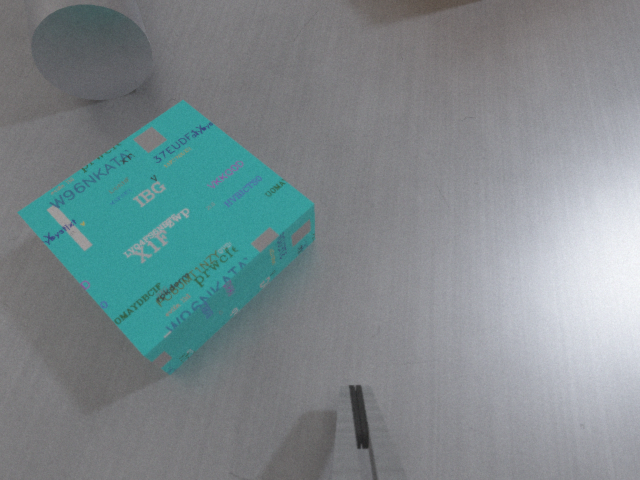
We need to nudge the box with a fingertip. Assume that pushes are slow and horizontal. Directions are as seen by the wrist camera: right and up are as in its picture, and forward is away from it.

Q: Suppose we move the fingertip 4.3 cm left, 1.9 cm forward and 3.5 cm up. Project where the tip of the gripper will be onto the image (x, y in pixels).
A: (212, 262)

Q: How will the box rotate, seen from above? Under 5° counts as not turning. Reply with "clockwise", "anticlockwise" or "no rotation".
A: no rotation
